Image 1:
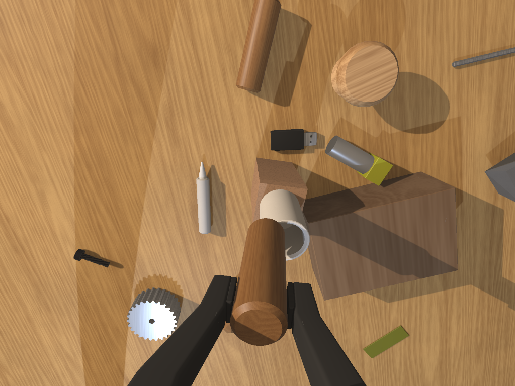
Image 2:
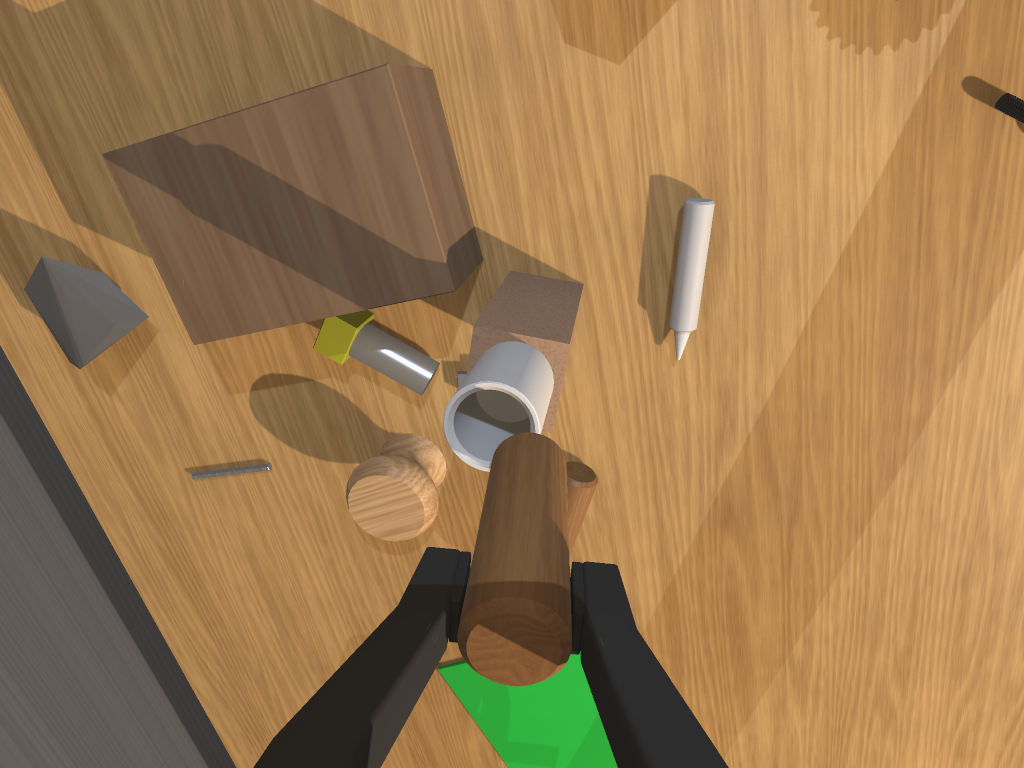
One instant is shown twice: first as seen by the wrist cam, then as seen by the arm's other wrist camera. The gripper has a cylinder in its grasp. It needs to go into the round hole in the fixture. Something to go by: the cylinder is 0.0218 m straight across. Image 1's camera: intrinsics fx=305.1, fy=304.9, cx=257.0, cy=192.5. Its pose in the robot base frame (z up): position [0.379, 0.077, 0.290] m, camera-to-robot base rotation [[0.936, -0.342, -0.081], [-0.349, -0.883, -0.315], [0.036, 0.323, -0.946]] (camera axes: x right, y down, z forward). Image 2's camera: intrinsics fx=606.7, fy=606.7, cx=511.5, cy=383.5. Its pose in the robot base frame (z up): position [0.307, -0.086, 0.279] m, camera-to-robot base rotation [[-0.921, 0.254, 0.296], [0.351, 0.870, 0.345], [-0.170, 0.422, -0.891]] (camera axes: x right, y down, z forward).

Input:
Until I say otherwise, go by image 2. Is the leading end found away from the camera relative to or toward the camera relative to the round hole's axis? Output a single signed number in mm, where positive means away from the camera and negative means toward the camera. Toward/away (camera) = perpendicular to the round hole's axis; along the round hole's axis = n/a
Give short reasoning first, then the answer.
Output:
Image 2: leading end at (529, 462), round hole at (490, 428)
Image 1: leading end at (266, 233), round hole at (285, 241)
Let g be the gap along the axis, d the offset away from image 2's camera, and s the offset to the right in image 2
s ≈ 14.2 mm
In image 2 it looks 4.2 mm out along the axis: 0.44 g + 0.9 d - 0.08 s = 4.2
In image 1 it looks -6.6 mm out along the axis: 0.56 g - 0.72 d - 0.41 s = -6.6
Solving: g = 3.8 mm, d = 4.1 mm
Answer: 4.1

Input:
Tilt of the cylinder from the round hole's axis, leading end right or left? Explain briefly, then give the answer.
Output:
Leading end at (529, 462)
50 mm back along its center line: (519, 575)
If it were straight, that would be at (499, 565)
The difference has a component of 22.6 px right
At about 4.6 px/mm, that's 22.6 / 4.6 = 4.9 mm
Its back end leans asin(4.9 / 50) = 6° that way, so its leading end points left
Answer: Left

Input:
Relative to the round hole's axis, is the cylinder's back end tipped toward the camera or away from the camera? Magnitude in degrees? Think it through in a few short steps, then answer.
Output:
If it were straight, the cylinder would be seen about 28° from end-on
It's seen about 30° from end-on
Its back end leans 30 - 28 = 2° away from the camera, so its leading end points toward the camera
Answer: Away, 2°
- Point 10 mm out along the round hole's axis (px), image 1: (287, 251)
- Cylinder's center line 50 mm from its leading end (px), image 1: (261, 290)
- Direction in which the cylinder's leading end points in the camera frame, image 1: [0.07, -0.37, 0.92]
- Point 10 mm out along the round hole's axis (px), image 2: (484, 442)
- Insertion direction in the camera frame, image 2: [0.16, -0.33, 0.93]
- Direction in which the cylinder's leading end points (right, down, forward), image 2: [0.07, -0.37, 0.92]
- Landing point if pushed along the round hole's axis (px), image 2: (530, 456)
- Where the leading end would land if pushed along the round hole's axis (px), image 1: (265, 229)
